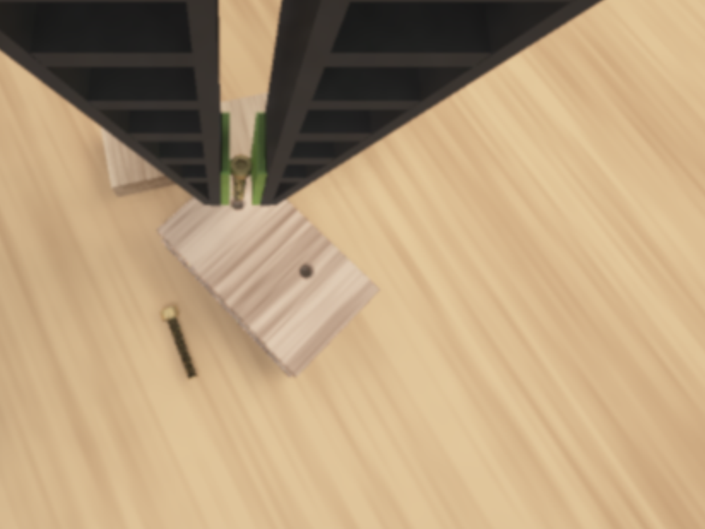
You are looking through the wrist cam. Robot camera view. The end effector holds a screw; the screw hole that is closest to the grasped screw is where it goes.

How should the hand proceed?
It's lined up and straight, so slide it straight in.
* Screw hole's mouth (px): [237, 203]
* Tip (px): [238, 194]
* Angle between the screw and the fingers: 2 degrees
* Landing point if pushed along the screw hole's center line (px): [237, 203]
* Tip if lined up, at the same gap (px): [238, 194]
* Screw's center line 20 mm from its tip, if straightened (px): [240, 170]
